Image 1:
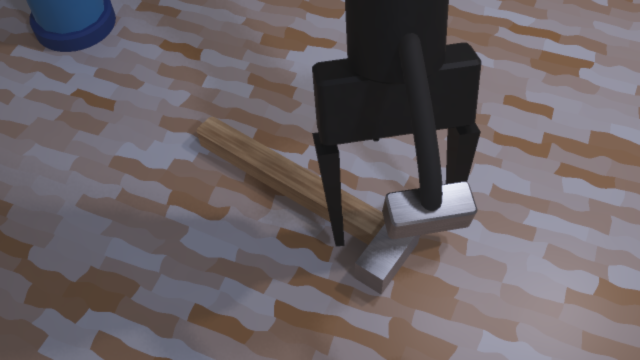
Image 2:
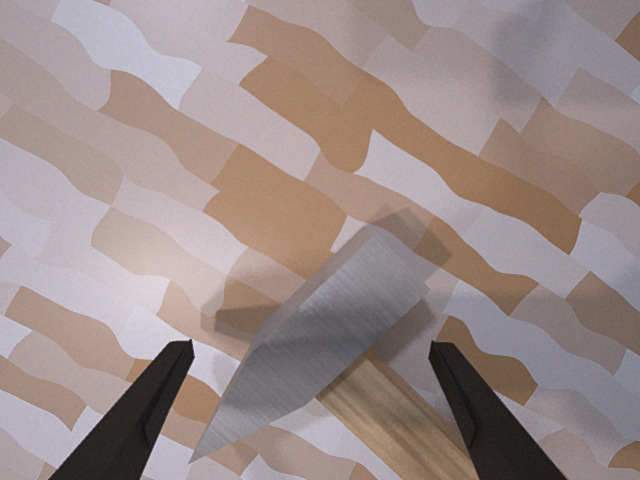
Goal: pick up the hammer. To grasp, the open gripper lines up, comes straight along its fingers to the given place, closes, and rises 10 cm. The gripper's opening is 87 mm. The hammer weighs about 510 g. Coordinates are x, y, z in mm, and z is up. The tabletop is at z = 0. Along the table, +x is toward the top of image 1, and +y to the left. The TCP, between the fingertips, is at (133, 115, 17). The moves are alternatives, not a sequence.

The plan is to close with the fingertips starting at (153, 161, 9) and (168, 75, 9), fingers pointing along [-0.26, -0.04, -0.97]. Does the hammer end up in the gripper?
No.

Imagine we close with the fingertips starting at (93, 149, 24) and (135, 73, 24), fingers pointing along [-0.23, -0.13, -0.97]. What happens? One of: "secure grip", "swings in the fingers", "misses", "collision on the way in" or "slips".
slips

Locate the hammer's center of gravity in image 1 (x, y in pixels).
(382, 234)

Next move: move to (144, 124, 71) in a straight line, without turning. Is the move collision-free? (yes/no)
yes
